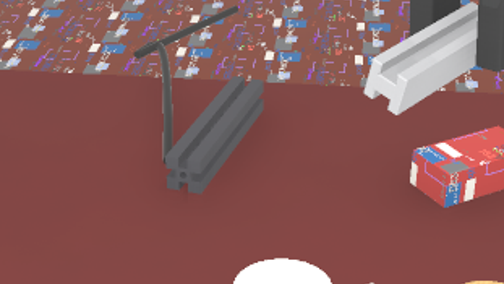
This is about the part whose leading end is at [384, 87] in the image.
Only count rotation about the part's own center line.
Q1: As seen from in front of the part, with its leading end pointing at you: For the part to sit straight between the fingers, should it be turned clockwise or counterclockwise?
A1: counterclockwise

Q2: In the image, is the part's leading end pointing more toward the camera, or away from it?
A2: toward

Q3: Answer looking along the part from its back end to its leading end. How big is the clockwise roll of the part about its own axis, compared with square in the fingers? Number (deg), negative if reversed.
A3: -17.6

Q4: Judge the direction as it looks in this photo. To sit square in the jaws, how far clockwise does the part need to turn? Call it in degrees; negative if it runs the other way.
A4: -17.6

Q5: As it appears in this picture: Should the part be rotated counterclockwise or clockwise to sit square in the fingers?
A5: counterclockwise
